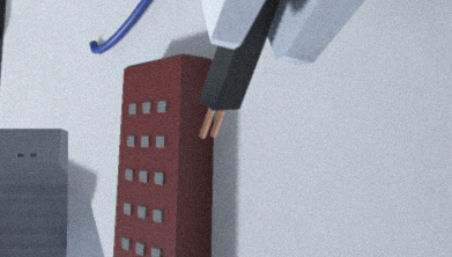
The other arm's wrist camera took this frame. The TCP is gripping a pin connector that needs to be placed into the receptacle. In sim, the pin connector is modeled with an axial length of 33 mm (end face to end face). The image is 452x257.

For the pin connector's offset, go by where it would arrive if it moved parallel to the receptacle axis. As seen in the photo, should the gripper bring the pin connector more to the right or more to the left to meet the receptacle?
It should bring it more to the left.
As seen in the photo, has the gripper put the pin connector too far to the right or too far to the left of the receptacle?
It has put it too far to the right.
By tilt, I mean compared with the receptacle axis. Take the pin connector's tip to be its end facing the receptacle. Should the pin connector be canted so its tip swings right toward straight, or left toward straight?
Right
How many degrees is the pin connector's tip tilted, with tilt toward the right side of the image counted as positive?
-14°
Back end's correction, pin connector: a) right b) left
b
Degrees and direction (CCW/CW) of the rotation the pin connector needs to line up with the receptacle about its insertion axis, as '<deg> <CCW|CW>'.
29 CW
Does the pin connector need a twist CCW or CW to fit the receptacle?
It needs a 29° twist CW.
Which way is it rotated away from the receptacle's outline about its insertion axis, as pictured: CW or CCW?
CCW
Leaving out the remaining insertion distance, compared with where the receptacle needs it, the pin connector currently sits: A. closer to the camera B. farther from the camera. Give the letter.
A
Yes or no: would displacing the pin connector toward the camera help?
No
